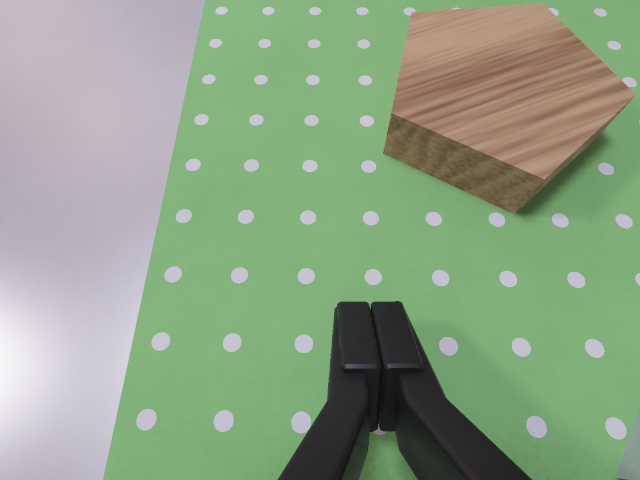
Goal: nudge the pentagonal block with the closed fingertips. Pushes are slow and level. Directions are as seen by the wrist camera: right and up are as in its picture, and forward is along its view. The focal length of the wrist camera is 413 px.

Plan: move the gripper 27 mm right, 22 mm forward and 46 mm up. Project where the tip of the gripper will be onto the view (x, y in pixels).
(459, 142)

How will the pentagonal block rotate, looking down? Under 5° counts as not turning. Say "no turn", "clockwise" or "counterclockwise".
no turn

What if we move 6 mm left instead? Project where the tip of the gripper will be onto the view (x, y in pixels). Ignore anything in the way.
(341, 330)

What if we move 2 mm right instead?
(378, 330)

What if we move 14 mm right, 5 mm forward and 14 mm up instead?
(424, 266)
